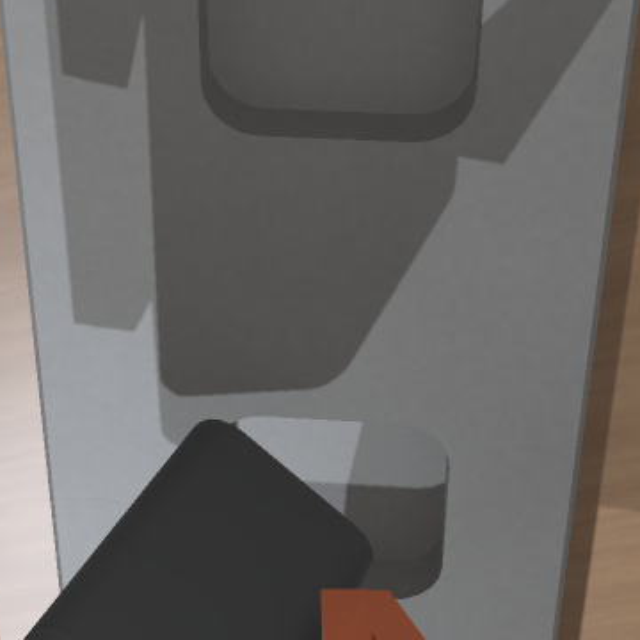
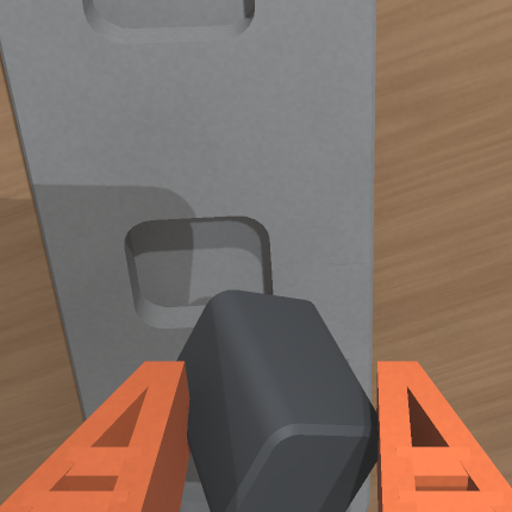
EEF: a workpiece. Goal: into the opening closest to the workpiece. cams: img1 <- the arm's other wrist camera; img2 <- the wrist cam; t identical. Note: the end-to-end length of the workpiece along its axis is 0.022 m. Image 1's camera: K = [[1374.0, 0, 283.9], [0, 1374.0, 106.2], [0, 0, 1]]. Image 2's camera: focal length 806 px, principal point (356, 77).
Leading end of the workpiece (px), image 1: (252, 527)
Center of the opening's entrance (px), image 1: (329, 511)
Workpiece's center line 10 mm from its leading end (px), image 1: (187, 623)
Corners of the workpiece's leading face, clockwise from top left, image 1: (219, 411), (378, 544), (282, 635), (137, 512)
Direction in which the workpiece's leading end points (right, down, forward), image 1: [0.42, -0.41, 0.81]
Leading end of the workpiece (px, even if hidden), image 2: (242, 340)
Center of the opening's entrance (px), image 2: (201, 274)
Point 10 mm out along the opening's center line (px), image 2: (194, 330)
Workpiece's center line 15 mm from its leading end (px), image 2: (283, 433)
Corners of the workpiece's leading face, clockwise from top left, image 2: (216, 288), (313, 302), (264, 387), (167, 381)
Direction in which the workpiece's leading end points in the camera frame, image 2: [-0.42, -0.44, 0.79]
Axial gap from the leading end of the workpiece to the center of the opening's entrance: 7 mm
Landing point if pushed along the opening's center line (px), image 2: (244, 300)
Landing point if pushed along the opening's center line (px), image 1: (261, 459)

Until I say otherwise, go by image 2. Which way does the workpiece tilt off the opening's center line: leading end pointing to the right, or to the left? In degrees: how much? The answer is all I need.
20° left

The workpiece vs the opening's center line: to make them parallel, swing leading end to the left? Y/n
No

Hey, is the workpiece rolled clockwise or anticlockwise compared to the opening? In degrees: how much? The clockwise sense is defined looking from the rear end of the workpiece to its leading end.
31° clockwise

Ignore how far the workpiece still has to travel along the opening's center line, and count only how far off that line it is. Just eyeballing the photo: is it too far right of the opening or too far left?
It's too far right.

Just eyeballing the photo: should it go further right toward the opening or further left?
It should go further left.

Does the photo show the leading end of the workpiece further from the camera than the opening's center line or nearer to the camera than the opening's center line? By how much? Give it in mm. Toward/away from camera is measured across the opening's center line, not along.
4 mm further

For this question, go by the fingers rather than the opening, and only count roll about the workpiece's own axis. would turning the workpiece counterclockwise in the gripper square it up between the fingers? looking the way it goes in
yes

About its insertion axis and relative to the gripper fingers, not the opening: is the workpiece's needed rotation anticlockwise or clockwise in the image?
anticlockwise
